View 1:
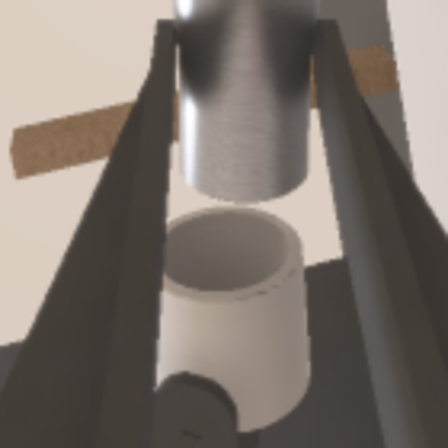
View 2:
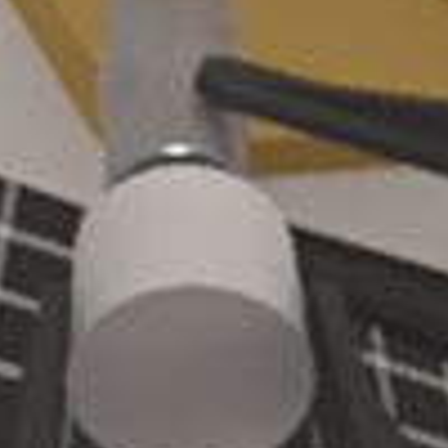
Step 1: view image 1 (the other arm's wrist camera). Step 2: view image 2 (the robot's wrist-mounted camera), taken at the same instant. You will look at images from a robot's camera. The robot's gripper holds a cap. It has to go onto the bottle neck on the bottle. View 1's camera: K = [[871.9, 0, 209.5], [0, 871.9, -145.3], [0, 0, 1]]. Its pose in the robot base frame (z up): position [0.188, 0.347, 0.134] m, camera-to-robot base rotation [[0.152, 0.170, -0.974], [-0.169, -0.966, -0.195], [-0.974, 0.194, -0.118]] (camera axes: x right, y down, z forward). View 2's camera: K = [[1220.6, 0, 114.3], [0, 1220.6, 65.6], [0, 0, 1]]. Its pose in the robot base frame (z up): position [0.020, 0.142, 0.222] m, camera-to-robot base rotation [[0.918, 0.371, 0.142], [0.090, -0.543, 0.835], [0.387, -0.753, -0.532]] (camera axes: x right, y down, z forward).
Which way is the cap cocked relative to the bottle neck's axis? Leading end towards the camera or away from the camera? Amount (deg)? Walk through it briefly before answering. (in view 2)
If it were straight, the cap would be seen about 33° from end-on
It's seen about 37° from end-on
Its rear end leans 37 - 33 = 4° away from the camera, so its leading end points towards the camera
=> 4 degrees towards
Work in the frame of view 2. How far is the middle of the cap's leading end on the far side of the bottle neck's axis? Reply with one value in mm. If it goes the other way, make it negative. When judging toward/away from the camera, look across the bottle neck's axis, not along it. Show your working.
View 2: leading end at (182, 255), bottle neck at (179, 216)
View 1: leading end at (222, 248), bottle neck at (243, 168)
Let g be the gap along the axis, d the offset away from view 2's camera, and s the offset to the right in view 2
s ≈ 0.1 mm
In view 2 it looks 4.8 mm out along the axis: 0.52 g + 0.86 d = 4.8
In view 1 it looks 12.7 mm out along the axis: 0.87 g + 0.14 d + 0.48 s = 12.7
Solving: g = 15.1 mm, d = -3.6 mm
=> -3.6
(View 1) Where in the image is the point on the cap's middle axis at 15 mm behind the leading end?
(228, 330)
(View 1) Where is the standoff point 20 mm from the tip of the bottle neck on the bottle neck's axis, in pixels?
(243, 279)
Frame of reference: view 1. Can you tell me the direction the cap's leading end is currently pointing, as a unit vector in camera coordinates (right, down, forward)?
[-0.07, -0.99, -0.15]
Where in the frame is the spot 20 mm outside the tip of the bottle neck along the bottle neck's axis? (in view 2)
(184, 302)
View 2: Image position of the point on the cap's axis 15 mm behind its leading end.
(187, 337)
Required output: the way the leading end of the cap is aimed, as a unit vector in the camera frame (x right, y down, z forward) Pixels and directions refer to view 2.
[0.02, -0.47, 0.88]
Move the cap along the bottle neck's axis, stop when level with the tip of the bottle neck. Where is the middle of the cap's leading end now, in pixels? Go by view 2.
(179, 193)
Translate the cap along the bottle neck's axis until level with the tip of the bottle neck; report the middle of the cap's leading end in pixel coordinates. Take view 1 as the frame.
(222, 164)
